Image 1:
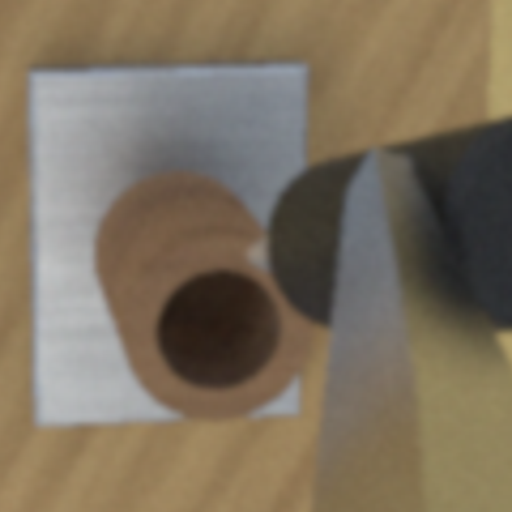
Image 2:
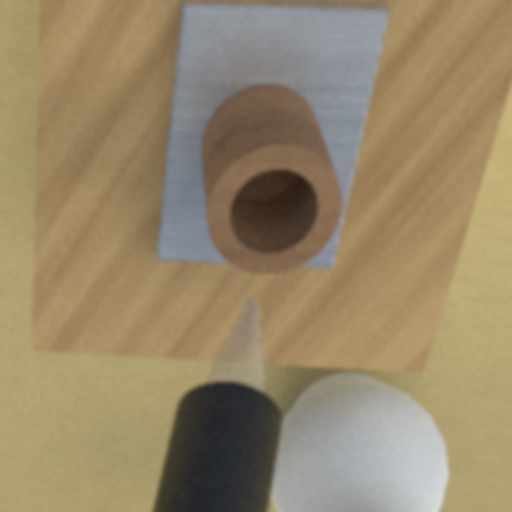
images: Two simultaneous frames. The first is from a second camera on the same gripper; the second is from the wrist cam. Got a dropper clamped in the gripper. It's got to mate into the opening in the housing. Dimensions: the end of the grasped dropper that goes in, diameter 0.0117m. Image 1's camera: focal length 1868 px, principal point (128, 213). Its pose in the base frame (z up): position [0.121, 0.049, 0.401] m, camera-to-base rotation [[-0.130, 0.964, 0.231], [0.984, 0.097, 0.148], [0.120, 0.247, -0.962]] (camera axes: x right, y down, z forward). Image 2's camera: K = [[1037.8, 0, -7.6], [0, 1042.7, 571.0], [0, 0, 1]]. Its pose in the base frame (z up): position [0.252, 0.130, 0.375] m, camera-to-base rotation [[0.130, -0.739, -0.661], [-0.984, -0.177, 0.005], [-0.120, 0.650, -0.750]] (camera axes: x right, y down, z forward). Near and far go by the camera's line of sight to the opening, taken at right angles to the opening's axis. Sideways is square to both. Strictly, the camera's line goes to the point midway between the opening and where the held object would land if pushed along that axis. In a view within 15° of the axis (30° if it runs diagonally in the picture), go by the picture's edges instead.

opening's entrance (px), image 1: (218, 330)
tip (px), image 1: (258, 255)
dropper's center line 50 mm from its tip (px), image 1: (450, 232)
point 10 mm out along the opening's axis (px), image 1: (233, 357)
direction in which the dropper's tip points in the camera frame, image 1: [-0.26, 0.06, 0.96]
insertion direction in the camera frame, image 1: [-0.12, -0.25, 0.96]
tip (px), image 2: (251, 303)
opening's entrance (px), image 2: (273, 212)
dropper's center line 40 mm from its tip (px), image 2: (215, 482)
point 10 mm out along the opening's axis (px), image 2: (278, 235)
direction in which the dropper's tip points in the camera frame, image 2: [0.26, -0.83, 0.50]
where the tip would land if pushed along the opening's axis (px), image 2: (247, 276)
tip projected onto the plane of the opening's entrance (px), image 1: (241, 231)

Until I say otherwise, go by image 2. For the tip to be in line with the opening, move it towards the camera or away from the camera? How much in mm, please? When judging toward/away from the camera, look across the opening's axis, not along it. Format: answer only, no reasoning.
towards, 10.7 mm

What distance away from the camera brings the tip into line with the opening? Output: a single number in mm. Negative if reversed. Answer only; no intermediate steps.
-10.7

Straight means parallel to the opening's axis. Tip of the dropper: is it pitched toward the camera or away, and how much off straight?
Toward, 14°

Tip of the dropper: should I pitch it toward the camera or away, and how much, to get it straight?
Away, 14°

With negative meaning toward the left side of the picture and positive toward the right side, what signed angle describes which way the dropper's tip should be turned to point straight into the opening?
-14°

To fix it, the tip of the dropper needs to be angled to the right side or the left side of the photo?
It needs to be angled to the left side.

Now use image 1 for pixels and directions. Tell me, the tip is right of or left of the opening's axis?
right

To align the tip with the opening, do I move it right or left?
left
